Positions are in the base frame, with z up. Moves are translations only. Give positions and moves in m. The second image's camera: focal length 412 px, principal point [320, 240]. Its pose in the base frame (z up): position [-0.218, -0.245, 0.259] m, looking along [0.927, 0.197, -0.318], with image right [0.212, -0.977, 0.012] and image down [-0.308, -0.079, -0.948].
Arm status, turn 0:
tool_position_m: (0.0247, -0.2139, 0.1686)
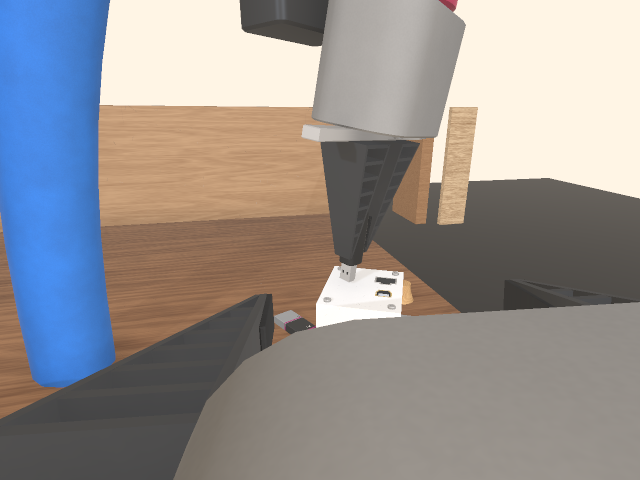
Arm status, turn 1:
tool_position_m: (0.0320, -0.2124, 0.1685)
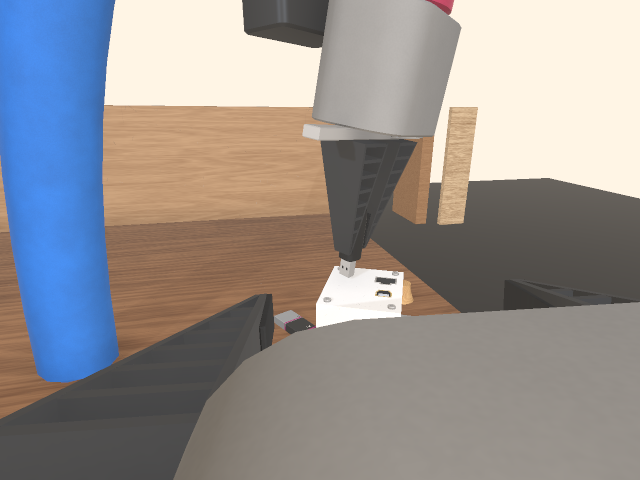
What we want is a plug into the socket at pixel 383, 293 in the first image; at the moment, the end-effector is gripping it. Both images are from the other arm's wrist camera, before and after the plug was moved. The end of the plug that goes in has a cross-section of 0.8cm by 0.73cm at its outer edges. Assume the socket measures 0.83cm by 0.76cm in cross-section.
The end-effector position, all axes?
(0.0320, -0.2124, 0.1685)
